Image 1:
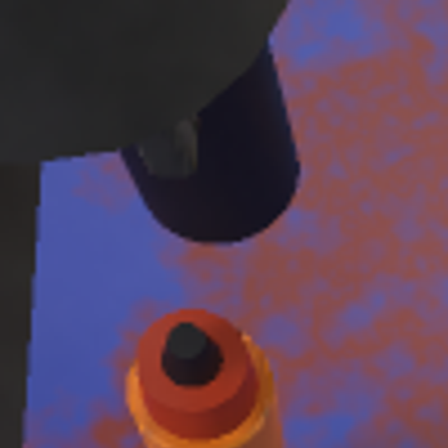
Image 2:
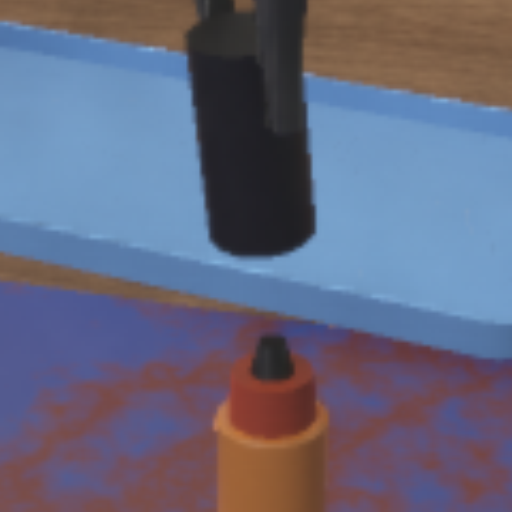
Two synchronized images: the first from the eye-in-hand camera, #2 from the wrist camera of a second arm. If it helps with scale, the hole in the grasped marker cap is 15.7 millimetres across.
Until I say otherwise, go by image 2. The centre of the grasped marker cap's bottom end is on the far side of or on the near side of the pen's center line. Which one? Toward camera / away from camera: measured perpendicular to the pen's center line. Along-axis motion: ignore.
far side

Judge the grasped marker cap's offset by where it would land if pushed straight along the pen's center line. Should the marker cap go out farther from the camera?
No

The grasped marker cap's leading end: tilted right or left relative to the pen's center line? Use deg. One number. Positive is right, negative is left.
+5

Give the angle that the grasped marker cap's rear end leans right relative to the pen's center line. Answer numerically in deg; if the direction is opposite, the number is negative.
-5

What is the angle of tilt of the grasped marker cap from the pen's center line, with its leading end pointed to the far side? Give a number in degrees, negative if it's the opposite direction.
+3

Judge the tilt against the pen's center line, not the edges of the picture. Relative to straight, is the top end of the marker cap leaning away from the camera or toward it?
It leans 3 degrees toward the camera.

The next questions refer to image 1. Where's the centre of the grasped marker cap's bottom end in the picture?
(219, 172)

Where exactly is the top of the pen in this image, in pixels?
(186, 340)

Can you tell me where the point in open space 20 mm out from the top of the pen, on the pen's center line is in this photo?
(160, 258)

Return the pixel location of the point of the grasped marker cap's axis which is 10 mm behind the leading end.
(200, 120)

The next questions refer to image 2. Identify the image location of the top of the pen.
(272, 341)

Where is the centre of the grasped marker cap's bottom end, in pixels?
(262, 231)

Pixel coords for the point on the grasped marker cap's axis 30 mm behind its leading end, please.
(245, 66)

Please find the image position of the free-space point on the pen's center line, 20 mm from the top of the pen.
(271, 231)

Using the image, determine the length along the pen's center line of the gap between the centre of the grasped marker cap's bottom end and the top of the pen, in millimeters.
11.8 mm

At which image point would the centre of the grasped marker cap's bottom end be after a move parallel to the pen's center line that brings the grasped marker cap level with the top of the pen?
(263, 293)

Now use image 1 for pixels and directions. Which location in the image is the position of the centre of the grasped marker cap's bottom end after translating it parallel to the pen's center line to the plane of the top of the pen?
(229, 225)
